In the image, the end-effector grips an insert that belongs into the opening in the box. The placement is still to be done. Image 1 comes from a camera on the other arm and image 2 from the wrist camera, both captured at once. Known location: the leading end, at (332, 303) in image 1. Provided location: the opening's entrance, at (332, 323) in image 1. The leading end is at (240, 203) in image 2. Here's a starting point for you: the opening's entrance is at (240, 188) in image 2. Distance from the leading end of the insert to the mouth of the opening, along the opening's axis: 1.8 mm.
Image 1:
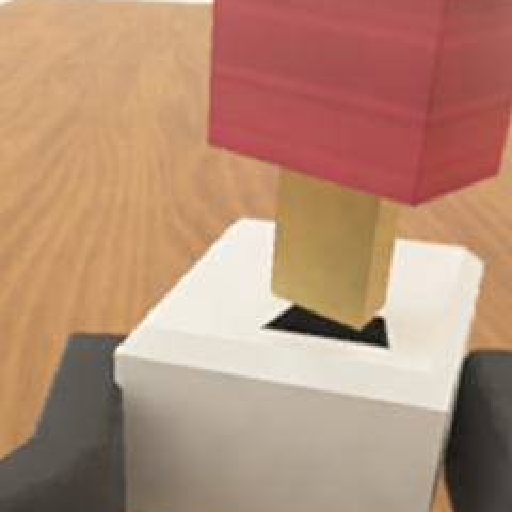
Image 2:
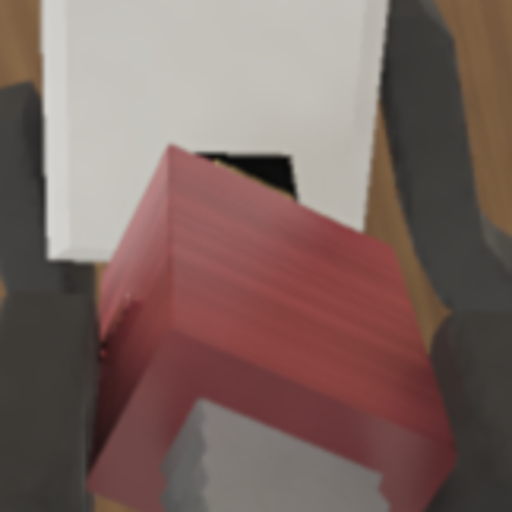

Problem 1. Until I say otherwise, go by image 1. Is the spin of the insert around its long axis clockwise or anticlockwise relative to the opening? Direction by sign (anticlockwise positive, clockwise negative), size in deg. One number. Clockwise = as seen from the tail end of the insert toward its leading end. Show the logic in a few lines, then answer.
Across its leading end, its midline runs from (288, 286) to (378, 321)
Matched to the opening, that would run from (277, 294) to (388, 313)
So it's rolled about 24° clockwise
Answer: -24

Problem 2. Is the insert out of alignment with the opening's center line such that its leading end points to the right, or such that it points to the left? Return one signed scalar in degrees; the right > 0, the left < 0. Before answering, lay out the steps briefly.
Leading end at (332, 303)
10 mm back along its center line: (349, 163)
If it were straight, that would be at (346, 163)
The difference has a component of 3.1 px to the right
At about 15.16 px/mm, that's 3.1 / 15.16 = 0.2 mm
Its tail end leans asin(0.2 / 10) = 1° that way, so its leading end points to the left
Answer: -1

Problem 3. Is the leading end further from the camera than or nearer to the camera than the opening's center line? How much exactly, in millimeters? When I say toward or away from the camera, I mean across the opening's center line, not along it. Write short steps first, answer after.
Image 1: leading end at (332, 303), opening at (332, 323)
Image 2: leading end at (240, 203), opening at (240, 188)
Let g be the gap along the axis, d the offset away from image 1's camera, and s the offset to the right in image 1
s ≈ -0.1 mm
In image 1 it looks 1.4 mm out along the axis: 0.91 g + 0.42 d = 1.4
In image 2 it looks 1.1 mm out along the axis: 0.37 g - 0.93 d - 0.05 s = 1.1
Solving: g = 1.8 mm, d = -0.5 mm
Answer: 0.5 mm nearer
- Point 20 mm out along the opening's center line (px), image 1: (362, 27)
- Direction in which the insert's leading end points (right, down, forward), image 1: [-0.05, 0.83, 0.56]
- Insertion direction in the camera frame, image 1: [-0.03, 0.83, 0.55]
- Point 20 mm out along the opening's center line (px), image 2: (248, 311)
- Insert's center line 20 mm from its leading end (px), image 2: (254, 330)
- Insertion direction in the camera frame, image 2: [0.02, -0.56, 0.82]
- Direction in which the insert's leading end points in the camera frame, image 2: [0.00, -0.56, 0.83]
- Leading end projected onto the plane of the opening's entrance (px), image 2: (239, 193)
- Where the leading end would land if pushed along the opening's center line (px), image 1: (329, 326)
